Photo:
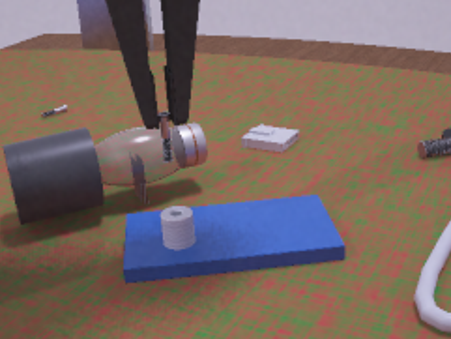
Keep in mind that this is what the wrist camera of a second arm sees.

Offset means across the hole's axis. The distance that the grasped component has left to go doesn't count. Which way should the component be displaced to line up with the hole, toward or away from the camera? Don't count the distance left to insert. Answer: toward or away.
toward

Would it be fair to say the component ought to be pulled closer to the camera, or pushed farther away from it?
pulled

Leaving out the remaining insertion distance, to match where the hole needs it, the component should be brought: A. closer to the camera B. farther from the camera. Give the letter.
A
